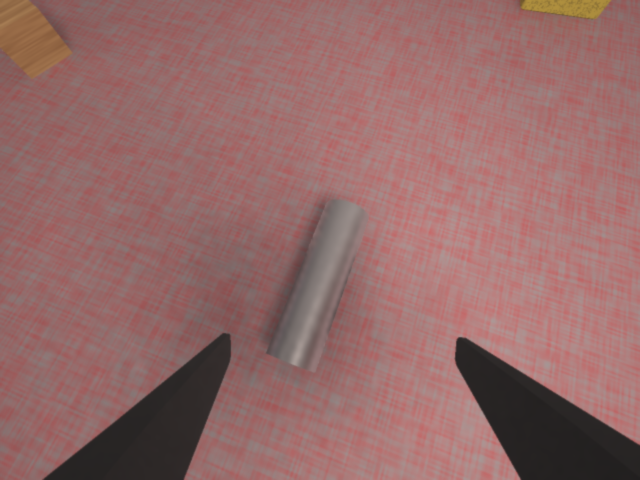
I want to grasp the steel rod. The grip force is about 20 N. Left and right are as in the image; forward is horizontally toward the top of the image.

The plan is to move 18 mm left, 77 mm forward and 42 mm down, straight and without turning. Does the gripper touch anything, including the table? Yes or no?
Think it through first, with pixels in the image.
Path of the gripper's tip: (343, 347) to (304, 213)
Height above the table: 75 mm to 33 mm
Nothing is in the way.
Answer: No
